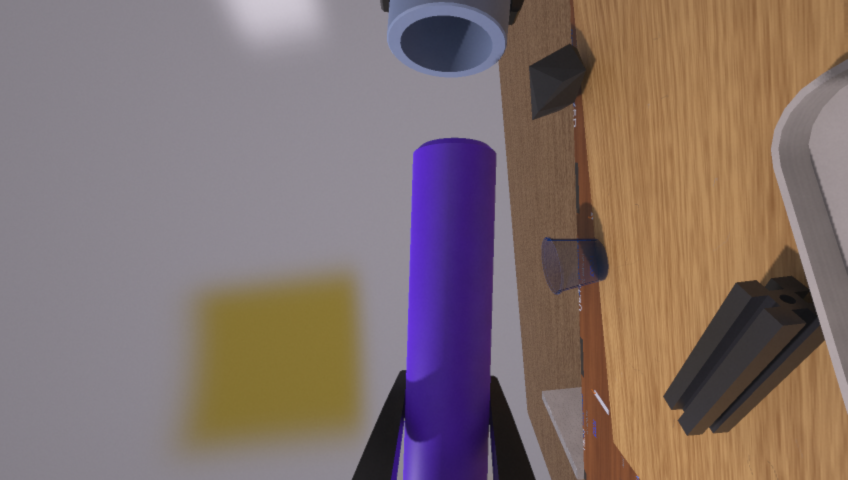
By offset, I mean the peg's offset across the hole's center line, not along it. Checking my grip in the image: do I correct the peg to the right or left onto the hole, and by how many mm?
Left, 5 mm

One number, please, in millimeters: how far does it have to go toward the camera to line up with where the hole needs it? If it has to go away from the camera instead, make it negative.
+9 mm

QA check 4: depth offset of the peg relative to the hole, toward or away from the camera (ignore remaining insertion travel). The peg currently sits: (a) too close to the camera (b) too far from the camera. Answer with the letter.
b

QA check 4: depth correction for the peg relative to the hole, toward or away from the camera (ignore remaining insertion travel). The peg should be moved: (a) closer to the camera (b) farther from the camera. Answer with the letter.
a

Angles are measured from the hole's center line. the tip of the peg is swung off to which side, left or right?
left

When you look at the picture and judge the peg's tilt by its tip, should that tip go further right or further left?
The tip should go further right.
